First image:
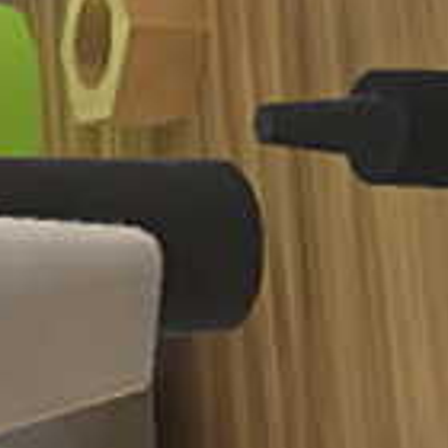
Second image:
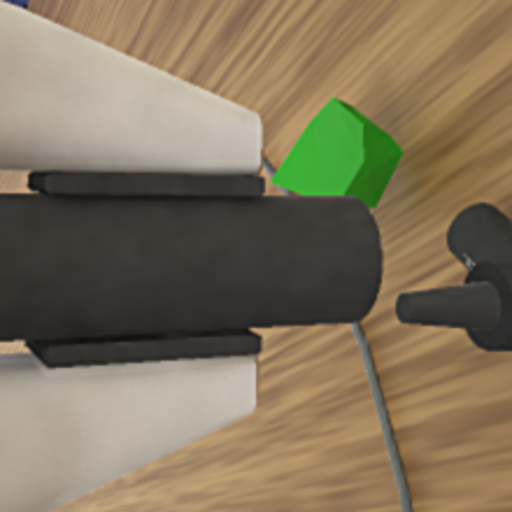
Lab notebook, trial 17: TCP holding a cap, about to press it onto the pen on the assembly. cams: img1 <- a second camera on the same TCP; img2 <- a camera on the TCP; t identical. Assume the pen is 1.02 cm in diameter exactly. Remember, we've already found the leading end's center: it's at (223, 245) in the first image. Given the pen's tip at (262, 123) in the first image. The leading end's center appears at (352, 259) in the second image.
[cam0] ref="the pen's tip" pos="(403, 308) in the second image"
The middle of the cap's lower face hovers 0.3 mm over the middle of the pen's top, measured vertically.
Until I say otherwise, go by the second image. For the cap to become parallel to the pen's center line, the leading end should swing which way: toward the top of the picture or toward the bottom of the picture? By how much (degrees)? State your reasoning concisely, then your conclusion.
Leading end at (352, 259)
30 mm back along its center line: (77, 265)
If it were straight, that would be at (77, 258)
The difference has a component of 6.4 px toward the bottom of the picture
At about 10.43 px/mm, that's 6.4 / 10.43 = 0.6 mm
Its back end leans asin(0.6 / 30) = 1° that way, so its leading end points toward the top of the picture
Answer: Down, 1°
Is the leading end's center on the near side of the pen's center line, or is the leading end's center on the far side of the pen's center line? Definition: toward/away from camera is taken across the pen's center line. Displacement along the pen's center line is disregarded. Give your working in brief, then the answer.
The second image: leading end at (352, 259), pen at (403, 308)
The first image: leading end at (223, 245), pen at (262, 123)
Let g be the gap along the axis, d the offset away from the second image's camera, and s the offset downward in the second image
s ≈ -5.1 mm
In the second image it looks 5.3 mm out along the axis: 0.85 g + 0.52 d + 0.02 s = 5.3
In the first image it looks 9.8 mm across the axis (down is positive): 1.0 d + 0.02 s = 9.8
Solving: g = 0.3 mm, d = 9.9 mm
Answer: Far side
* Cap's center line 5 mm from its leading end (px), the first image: (167, 246)
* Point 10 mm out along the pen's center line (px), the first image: (142, 120)
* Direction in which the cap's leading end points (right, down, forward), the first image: [0.91, 0.01, 0.42]
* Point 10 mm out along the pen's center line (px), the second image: (313, 310)
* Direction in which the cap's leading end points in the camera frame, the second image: [0.91, 0.01, 0.42]
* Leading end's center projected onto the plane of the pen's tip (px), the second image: (354, 259)
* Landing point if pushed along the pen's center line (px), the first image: (226, 245)
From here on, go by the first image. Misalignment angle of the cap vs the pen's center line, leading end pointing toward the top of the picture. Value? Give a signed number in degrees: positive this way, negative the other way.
0
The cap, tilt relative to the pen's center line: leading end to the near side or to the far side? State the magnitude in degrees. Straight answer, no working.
Far side, 1°
